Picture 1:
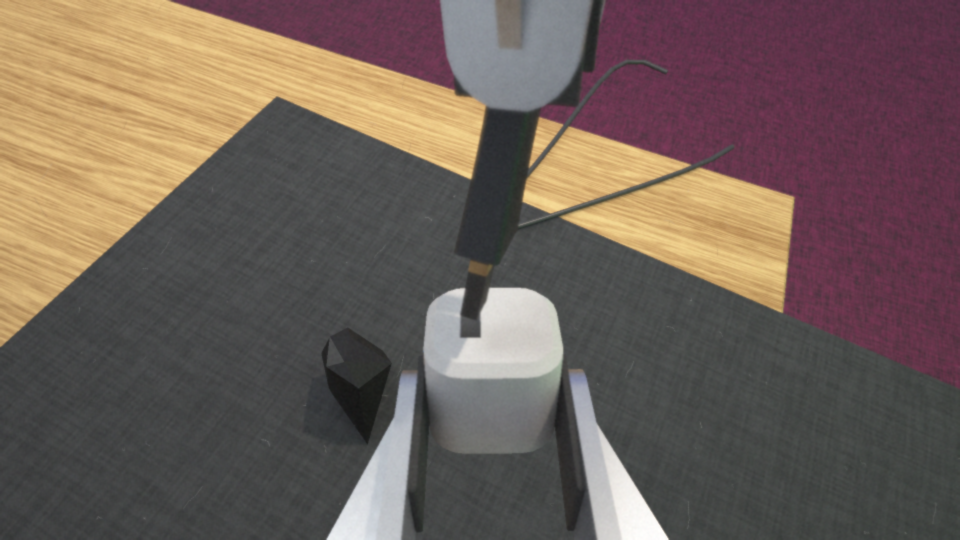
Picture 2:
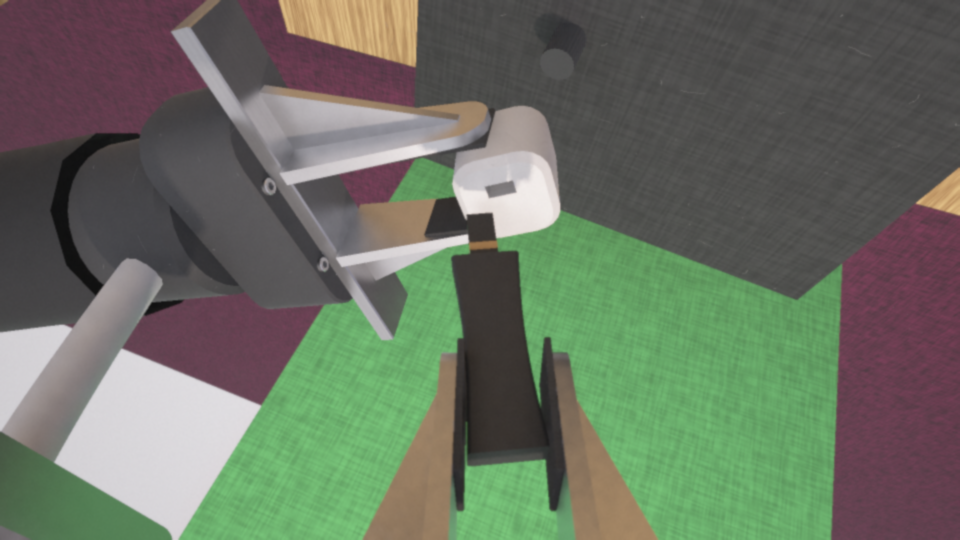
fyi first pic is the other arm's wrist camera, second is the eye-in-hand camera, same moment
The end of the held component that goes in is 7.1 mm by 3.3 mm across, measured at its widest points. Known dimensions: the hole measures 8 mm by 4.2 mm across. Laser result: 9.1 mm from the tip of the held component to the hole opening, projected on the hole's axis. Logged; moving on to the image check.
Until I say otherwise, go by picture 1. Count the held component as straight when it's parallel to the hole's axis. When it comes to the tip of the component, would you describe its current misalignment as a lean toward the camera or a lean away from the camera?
Toward
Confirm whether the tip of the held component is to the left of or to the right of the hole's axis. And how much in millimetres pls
Right, 0.6 mm
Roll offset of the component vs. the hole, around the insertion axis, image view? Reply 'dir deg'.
cw 16.6
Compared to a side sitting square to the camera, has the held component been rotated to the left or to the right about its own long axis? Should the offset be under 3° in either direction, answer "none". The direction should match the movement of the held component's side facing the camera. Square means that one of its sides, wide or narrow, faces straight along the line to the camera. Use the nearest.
Left
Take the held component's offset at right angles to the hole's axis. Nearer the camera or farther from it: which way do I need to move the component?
Farther from it.
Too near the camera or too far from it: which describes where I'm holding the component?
Too near the camera.
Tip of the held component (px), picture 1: [473, 308]
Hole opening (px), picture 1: [470, 324]
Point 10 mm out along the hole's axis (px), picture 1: [470, 286]
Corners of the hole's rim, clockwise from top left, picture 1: [460, 312], [480, 311], [481, 337], [460, 337]
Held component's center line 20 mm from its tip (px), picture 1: [492, 215]
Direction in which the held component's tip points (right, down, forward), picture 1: [-0.17, 0.84, 0.51]
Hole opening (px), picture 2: [500, 189]
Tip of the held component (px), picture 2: [479, 217]
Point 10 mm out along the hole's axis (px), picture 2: [500, 213]
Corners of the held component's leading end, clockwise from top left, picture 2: [466, 213], [492, 211], [492, 220], [466, 222]
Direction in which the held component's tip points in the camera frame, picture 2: [-0.09, -0.80, 0.59]
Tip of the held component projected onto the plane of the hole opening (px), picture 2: [481, 196]
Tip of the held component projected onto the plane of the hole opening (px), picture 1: [473, 343]
